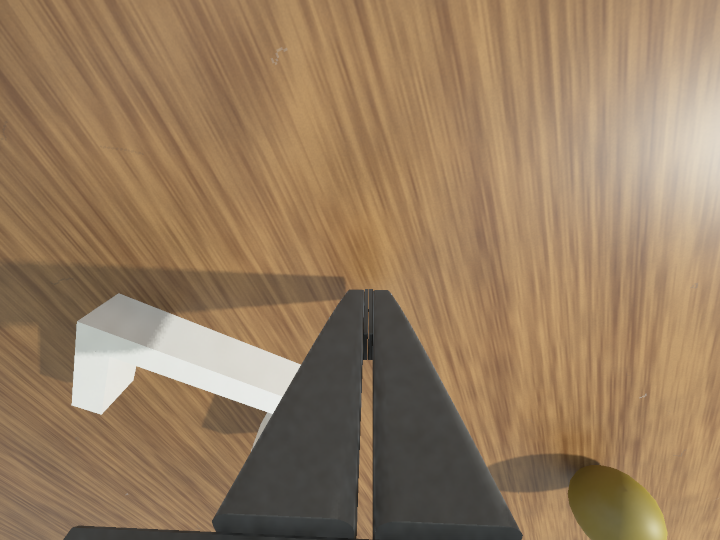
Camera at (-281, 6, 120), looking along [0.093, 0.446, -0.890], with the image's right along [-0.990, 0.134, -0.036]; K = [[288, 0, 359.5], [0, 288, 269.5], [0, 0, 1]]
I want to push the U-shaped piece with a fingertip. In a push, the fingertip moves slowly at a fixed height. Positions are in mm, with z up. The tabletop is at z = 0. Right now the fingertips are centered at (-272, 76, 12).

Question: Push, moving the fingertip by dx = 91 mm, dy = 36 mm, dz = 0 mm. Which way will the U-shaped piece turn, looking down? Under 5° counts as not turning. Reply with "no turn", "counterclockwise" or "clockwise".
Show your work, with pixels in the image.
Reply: The push goes from (368, 300) to (207, 373).
In the image, it goes mostly left.
The center of mass is at (204, 377).
The push's line passes through the center of mass.
Pushing left, through the center of mass, slides it with almost no turn.
Answer: no turn

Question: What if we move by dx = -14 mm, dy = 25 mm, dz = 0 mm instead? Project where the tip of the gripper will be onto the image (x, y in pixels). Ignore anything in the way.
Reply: (404, 341)

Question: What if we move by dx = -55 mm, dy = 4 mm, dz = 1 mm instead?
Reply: (495, 297)

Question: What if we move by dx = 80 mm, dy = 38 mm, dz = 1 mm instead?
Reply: (227, 375)

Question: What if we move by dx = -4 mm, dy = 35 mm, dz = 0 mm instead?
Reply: (384, 358)

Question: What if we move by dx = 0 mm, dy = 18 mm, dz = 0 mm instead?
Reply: (373, 331)
